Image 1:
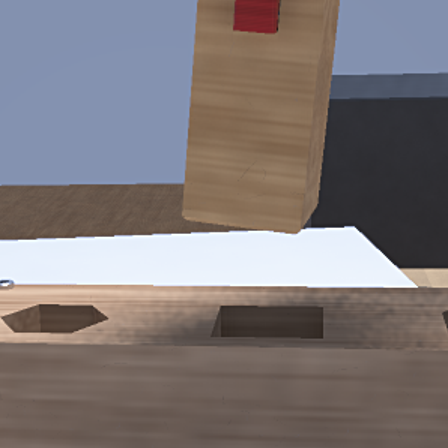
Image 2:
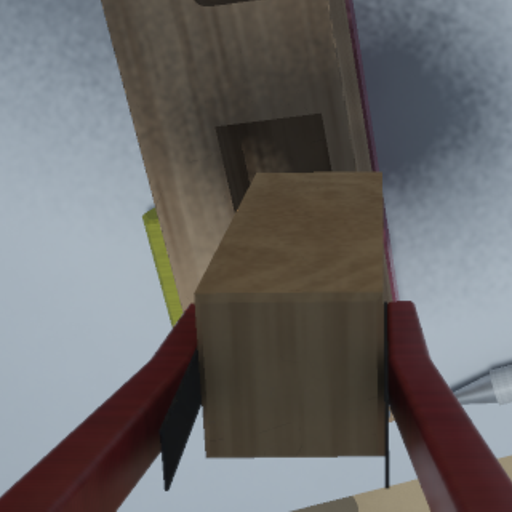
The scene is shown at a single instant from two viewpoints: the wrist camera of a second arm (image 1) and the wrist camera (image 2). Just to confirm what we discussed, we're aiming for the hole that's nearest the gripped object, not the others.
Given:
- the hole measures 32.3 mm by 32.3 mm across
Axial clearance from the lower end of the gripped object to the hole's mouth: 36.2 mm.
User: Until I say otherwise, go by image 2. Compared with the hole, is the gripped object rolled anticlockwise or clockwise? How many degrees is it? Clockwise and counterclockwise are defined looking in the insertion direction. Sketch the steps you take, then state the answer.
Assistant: Across its tip, its midline runs from [264, 230] to [378, 229]
Matched to the hole, that would run from [265, 237] to [377, 222]
So it's rolled about 8° clockwise
Answer: clockwise, 8 degrees
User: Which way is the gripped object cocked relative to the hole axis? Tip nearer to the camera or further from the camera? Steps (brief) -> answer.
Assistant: Tip at [321, 229]
50 mm back along its center line: [303, 321]
If it were straight, that would be at [296, 344]
The difference has a component of 23.0 px nearer to the camera
At about 4.25 px/mm, that's 23.0 / 4.25 = 5.4 mm
Its rear end leans asin(5.4 / 50) = 6° that way, so its tip points further from the camera
Answer: further
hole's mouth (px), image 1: [269, 321]
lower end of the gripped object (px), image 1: [251, 214]
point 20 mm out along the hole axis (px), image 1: [268, 256]
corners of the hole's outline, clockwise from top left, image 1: [220, 305], [323, 306], [323, 338], [210, 336]
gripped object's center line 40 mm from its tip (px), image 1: [264, 71]
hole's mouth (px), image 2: [278, 169]
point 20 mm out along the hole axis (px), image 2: [267, 197]
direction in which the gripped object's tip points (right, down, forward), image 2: [0.00, -0.24, 0.97]
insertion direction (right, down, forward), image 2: [0.03, -0.34, 0.94]
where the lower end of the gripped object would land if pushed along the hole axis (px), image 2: [333, 175]
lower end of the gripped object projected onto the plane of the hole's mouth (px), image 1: [252, 337]
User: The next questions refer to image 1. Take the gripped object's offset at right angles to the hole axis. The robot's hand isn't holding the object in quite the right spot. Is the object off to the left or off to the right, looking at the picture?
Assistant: It's off to the left.
